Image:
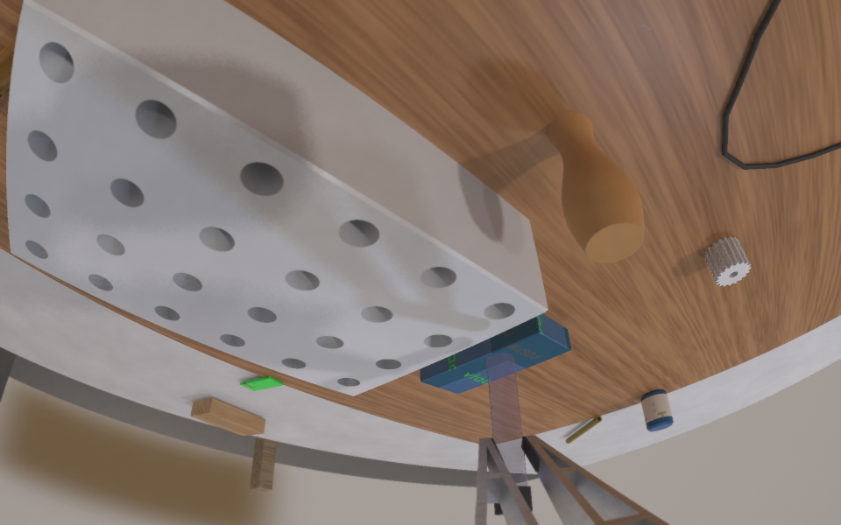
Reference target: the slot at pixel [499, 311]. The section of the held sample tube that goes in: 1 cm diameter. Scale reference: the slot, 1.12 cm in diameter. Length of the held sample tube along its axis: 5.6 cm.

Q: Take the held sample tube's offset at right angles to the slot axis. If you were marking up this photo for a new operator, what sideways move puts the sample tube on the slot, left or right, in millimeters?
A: Right, 2 mm
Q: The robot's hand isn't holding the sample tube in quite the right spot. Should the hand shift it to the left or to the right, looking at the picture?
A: It should shift it to the right.
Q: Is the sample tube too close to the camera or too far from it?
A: Too far
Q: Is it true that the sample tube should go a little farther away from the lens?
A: No
